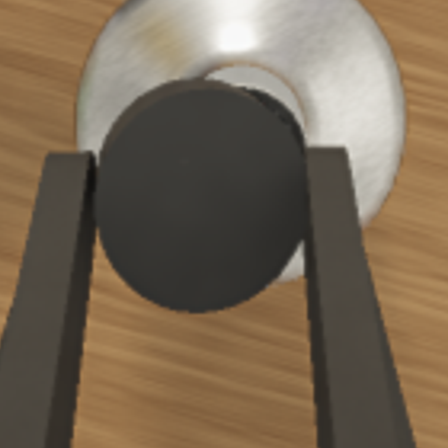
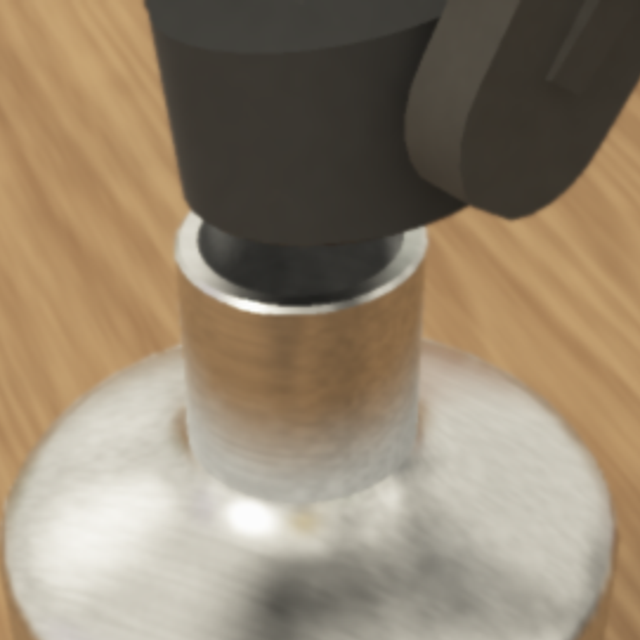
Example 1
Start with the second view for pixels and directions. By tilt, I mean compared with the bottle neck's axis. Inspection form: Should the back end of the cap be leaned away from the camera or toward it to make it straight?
The back end should be leaned 5° toward the camera.
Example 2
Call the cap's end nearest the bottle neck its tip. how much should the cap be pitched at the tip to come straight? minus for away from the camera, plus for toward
-5°
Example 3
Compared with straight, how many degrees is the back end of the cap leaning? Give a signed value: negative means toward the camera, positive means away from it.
+5°
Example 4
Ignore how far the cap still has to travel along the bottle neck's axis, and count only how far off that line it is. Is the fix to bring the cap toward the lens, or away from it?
Away from the lens, 3.8 mm.
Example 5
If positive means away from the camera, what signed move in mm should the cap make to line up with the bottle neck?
+3.8 mm
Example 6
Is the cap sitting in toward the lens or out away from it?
in
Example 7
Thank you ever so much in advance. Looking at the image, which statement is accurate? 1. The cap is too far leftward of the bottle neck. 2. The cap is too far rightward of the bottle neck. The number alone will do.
2
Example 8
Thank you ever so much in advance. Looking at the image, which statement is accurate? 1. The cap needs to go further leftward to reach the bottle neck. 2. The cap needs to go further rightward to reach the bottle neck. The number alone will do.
1
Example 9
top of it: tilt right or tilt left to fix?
right
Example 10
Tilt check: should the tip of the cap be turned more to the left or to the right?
left
